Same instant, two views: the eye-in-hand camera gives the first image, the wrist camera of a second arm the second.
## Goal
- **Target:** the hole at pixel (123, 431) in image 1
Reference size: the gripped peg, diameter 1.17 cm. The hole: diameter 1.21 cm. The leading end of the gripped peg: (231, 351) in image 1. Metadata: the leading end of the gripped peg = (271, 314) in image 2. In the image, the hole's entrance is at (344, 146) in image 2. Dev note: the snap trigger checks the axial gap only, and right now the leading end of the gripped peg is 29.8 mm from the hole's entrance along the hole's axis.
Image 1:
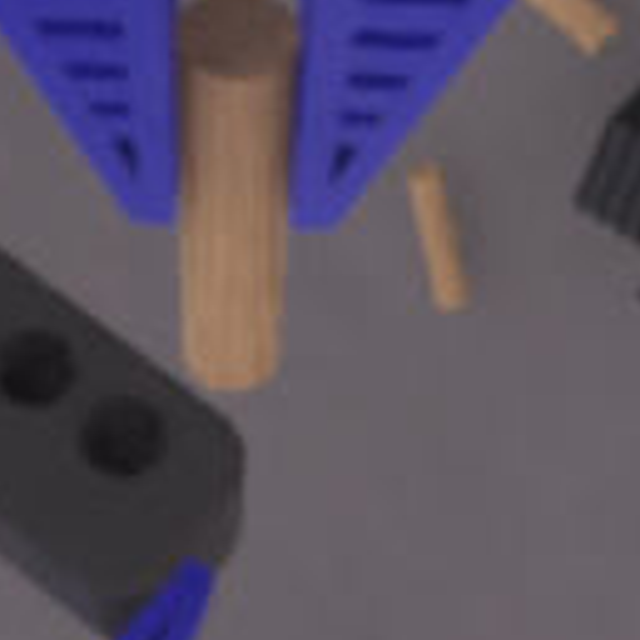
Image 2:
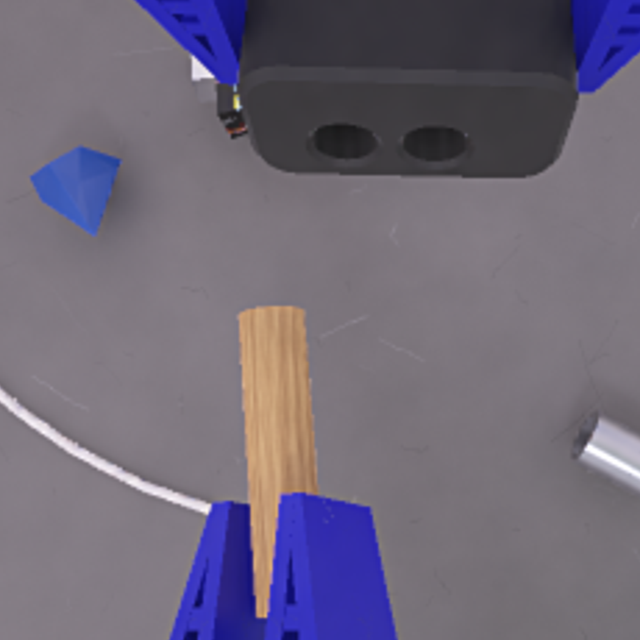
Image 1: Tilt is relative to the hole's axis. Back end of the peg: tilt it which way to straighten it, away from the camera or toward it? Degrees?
Toward the camera, 11°
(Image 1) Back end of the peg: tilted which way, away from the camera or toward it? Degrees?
Away from the camera, 11°
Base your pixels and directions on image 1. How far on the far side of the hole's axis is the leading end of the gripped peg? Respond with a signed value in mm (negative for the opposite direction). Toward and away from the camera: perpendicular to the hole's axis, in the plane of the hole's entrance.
-1.7
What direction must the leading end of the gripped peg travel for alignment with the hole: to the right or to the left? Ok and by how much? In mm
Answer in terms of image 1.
left, 15.0 mm
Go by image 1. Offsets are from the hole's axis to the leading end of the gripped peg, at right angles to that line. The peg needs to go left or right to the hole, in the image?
Left
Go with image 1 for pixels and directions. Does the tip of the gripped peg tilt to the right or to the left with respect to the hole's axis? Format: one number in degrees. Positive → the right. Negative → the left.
-1
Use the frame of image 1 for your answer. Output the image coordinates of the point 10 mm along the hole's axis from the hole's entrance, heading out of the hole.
(119, 405)
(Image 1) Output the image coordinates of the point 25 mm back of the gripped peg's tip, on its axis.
(234, 217)
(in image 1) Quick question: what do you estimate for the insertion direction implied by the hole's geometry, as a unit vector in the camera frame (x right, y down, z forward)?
[-0.02, 0.27, 0.96]
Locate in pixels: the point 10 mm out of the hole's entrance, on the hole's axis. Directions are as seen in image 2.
(341, 194)
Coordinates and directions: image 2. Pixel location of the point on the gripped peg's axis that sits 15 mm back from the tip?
(277, 397)
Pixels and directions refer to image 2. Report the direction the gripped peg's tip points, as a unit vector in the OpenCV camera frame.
[-0.11, -0.97, 0.23]
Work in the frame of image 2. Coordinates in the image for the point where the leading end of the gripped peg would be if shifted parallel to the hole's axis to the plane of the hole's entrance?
(283, 170)
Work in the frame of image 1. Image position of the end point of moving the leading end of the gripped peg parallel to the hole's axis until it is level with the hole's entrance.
(229, 436)
